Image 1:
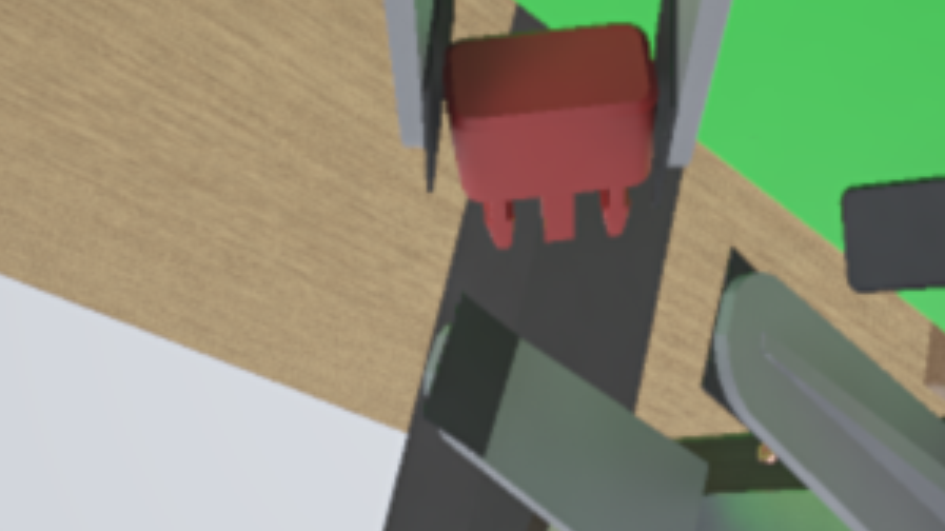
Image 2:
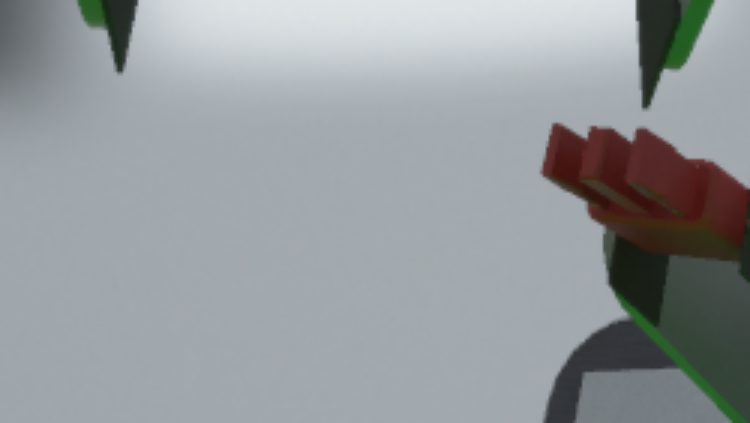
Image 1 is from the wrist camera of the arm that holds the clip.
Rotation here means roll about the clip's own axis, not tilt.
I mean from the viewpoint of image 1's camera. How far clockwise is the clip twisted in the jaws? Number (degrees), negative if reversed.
-10
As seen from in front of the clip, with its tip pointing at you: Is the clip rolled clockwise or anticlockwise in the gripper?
Clockwise
